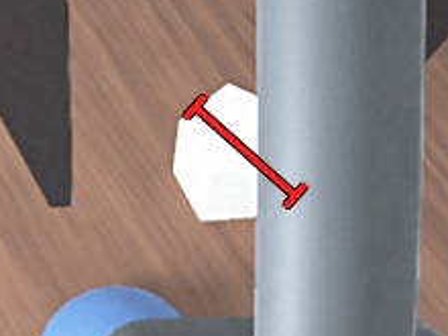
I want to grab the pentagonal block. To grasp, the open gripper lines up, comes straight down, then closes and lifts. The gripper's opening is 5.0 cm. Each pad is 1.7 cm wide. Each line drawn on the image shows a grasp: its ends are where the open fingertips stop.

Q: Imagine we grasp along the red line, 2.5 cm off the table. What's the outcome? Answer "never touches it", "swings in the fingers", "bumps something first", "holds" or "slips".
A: holds
